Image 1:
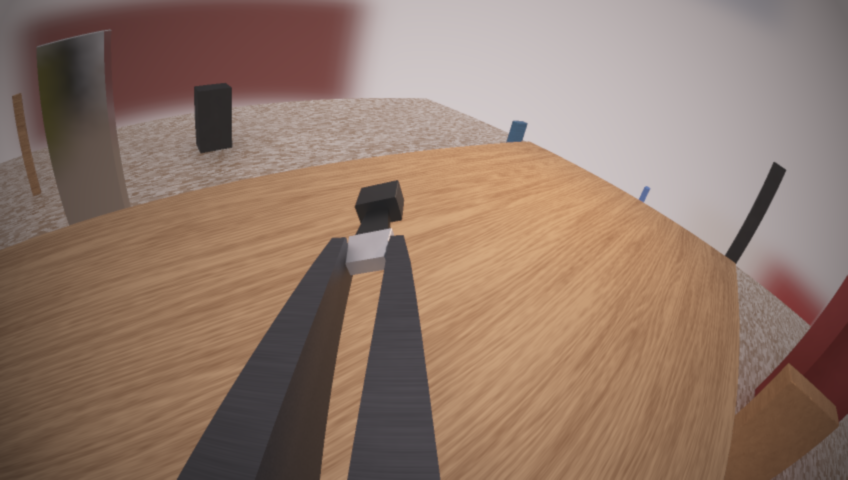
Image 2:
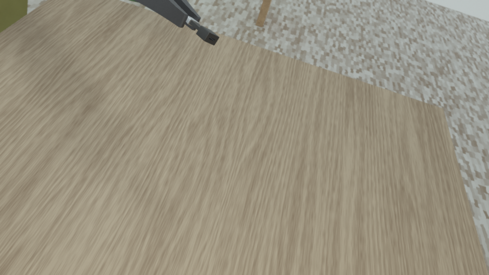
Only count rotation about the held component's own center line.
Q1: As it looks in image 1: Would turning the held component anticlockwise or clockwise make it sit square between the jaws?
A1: clockwise

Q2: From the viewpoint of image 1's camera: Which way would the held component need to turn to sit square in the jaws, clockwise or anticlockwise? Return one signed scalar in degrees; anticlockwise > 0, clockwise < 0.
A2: -10.0

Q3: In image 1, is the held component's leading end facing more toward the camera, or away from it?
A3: away

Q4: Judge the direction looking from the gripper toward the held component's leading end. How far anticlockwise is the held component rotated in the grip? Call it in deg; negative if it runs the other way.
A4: 10.0
